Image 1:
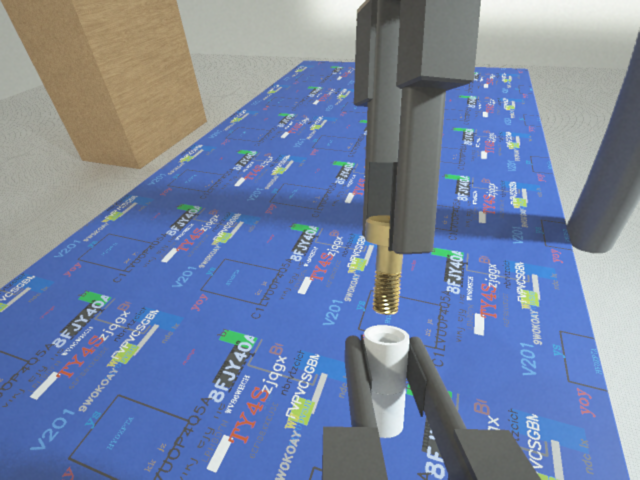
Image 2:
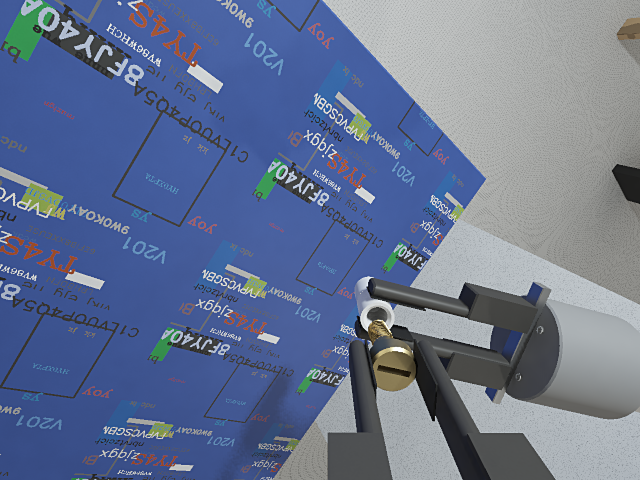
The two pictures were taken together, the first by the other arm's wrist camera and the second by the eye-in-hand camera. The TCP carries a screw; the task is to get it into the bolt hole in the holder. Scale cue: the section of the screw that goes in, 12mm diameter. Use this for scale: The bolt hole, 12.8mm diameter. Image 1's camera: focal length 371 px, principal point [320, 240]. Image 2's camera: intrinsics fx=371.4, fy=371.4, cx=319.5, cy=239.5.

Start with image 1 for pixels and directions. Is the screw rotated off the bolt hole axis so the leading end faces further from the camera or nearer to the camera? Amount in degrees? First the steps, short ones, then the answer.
If it were straight, the screw would be seen about 69° from end-on
It's seen about 67° from end-on
Its back end leans 69 - 67 = 2° nearer to the camera, so its leading end points further from the camera
=> further, 2°
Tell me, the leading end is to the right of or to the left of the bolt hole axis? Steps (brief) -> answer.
Leading end at [385, 309], bolt hole at [386, 334]
Gap along the axis ≈ 11.7 mm
Pushed straight in, it lands at [383, 333]
Its miss has a component of 3.0 px to the left
Scale that way ≈ 2.2 px/mm
Offset = 3.0 / 2.2 = 1.4 mm
=> left
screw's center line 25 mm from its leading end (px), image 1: [389, 257]
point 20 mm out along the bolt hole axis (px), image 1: [389, 293]
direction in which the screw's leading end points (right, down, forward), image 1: [-0.04, 0.97, 0.23]
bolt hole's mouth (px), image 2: [377, 318]
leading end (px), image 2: [377, 328]
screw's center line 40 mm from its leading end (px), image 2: [393, 368]
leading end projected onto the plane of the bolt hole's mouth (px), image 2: [375, 319]
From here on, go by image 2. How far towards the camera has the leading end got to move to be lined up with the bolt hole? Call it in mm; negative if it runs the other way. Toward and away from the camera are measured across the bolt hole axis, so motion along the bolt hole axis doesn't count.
+0.3
